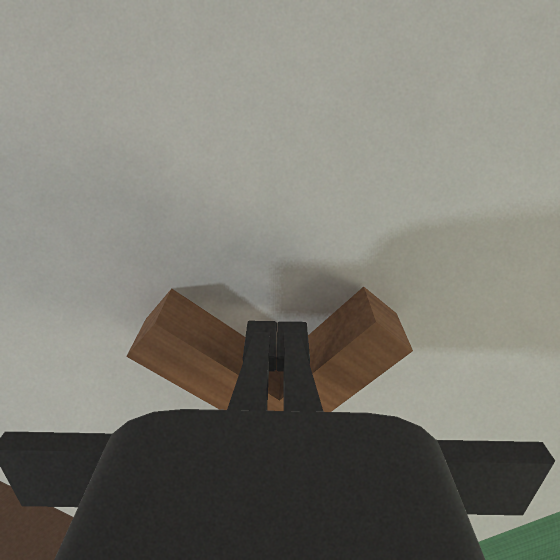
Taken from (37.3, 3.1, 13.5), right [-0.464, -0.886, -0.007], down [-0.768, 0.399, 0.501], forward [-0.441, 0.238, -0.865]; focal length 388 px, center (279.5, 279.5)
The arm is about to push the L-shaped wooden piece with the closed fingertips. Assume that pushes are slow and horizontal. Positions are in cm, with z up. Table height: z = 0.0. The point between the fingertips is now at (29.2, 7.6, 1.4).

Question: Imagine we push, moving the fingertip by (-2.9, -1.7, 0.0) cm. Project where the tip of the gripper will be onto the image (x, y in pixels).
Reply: (347, 363)

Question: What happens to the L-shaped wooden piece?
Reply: It slides, and turns clockwise by about 25° (seen from above).

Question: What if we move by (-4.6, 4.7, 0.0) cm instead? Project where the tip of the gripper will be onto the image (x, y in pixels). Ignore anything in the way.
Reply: (234, 435)
